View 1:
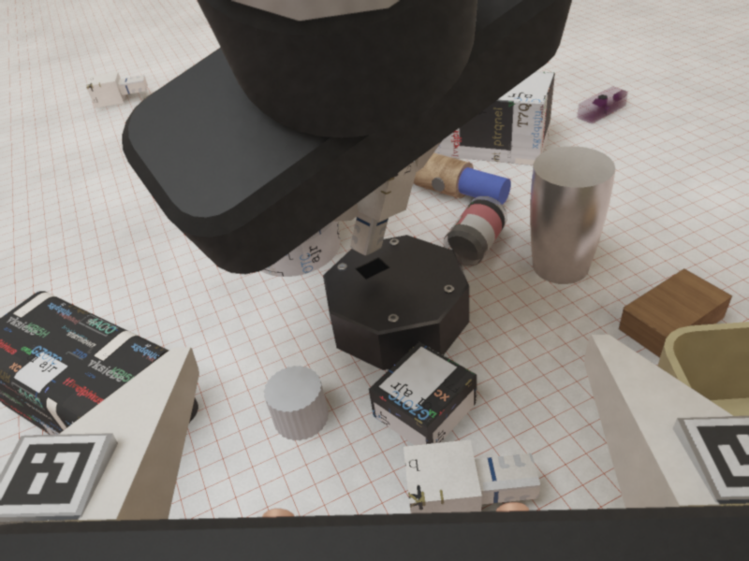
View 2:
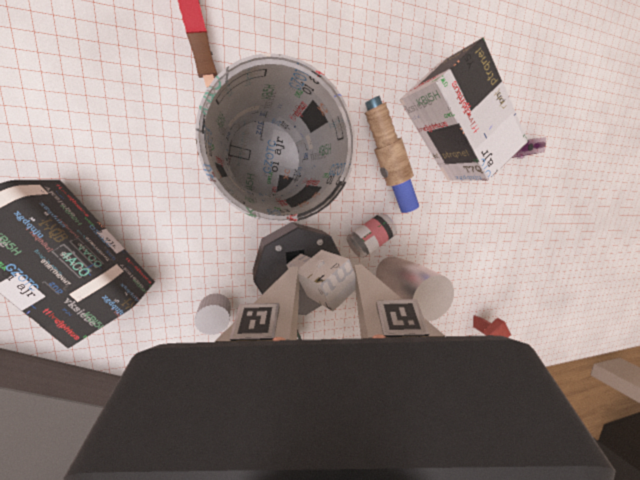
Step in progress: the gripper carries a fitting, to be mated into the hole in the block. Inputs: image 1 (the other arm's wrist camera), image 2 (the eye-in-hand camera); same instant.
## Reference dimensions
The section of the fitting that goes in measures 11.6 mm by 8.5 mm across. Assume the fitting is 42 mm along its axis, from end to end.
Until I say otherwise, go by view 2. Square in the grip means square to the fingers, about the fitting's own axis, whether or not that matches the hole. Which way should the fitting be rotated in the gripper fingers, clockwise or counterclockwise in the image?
Clockwise

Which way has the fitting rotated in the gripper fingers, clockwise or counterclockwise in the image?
Counterclockwise

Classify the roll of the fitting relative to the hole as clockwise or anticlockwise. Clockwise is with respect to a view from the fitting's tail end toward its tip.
Anticlockwise

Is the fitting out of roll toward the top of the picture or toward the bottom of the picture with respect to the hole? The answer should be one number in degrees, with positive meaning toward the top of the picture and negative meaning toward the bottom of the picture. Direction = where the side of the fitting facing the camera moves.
-22

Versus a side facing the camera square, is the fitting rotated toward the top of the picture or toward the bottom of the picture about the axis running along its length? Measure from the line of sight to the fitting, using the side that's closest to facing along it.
Up
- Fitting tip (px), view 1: (365, 248)
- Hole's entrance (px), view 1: (372, 267)
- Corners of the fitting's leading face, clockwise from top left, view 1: (350, 247), (365, 240), (380, 248), (365, 255)
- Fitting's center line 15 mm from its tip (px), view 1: (372, 216)
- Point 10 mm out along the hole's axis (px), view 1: (370, 250)
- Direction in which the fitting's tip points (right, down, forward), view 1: [-0.21, 0.84, 0.50]
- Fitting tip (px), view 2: (296, 264)
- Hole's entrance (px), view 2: (295, 257)
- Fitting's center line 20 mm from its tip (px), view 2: (314, 273)
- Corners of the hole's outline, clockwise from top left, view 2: (285, 252), (303, 249), (304, 262), (287, 265)
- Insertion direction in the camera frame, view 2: [-0.28, -0.22, 0.93]
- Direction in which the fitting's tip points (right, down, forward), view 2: [-0.60, -0.17, 0.78]
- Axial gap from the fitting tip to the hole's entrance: 12.5 mm
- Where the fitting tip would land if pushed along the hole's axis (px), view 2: (292, 258)
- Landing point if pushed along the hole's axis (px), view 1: (368, 270)

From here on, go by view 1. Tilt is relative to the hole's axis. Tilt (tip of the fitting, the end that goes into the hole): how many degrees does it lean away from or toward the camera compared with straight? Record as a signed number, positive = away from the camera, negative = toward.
-9°

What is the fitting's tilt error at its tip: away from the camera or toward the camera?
The tip is off by 9° toward the camera.
